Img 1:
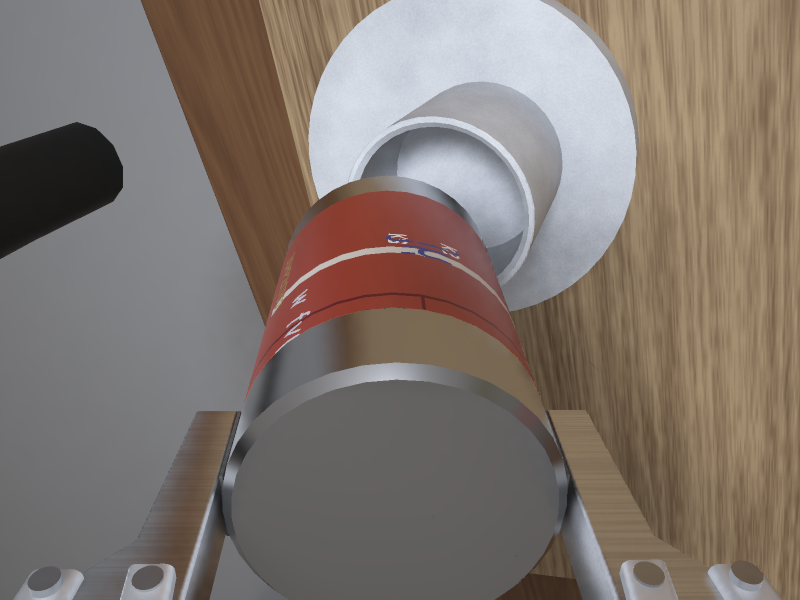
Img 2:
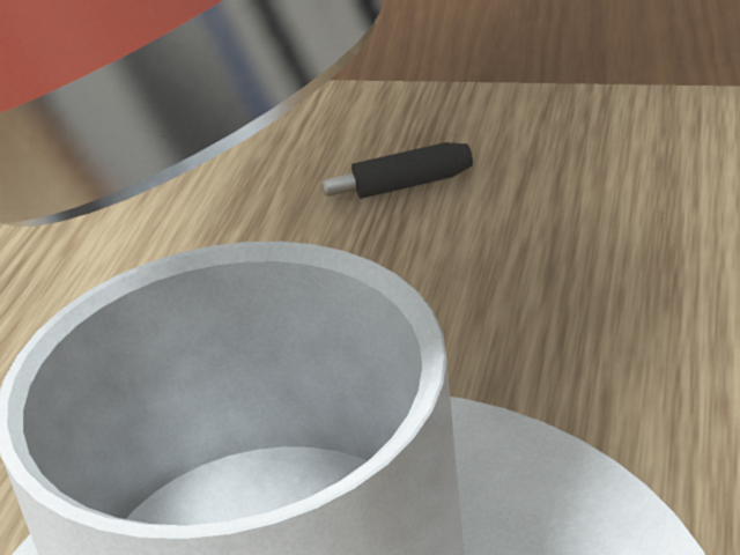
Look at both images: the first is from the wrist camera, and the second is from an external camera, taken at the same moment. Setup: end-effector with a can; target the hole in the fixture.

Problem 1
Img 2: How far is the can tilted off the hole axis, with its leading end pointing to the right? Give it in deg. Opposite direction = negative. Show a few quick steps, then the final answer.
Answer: Leading end at [185, 108]
10 mm back along its center line: [150, 45]
If it were straight, that would be at [171, 43]
The difference has a component of 21.3 px to the left
At about 7.35 px/mm, that's 21.3 / 7.35 = 2.9 mm
Its tail end leans asin(2.9 / 10) = 17° that way, so its leading end points to the right
=> 17
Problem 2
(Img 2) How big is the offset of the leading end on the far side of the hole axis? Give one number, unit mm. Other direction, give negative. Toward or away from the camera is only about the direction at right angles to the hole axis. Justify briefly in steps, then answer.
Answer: Img 2: leading end at [185, 108], hole at [220, 367]
Img 1: leading end at [386, 271], hole at [435, 216]
Let g be the gap along the axis, d the offset away from img 2's camera, and s the offset to the right in img 2
s ≈ 3.1 mm
In img 2 it looks 36.7 mm out along the axis: 0.79 g + 0.62 d - 0.01 s = 36.7
In img 1 it looks -0.3 mm across the axis (right is positive): 0.96 d - 0.26 s = -0.3
Solving: g = 46.1 mm, d = 0.5 mm
=> 0.5
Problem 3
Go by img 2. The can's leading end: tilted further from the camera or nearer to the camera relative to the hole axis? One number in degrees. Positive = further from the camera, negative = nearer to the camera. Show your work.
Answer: If it were straight, the can would be seen about 63° from end-on
It's seen about 77° from end-on
Its tail end leans 77 - 63 = 14° further from the camera, so its leading end points nearer to the camera
=> -14
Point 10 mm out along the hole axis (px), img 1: [427, 225]
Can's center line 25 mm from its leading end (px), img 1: [388, 307]
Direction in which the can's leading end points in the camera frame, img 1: [-0.02, -0.46, 0.89]
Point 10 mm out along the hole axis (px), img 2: [209, 318]
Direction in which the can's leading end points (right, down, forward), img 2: [0.43, 0.81, 0.40]
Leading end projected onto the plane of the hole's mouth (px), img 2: [238, 361]
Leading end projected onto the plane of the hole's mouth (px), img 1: [430, 221]
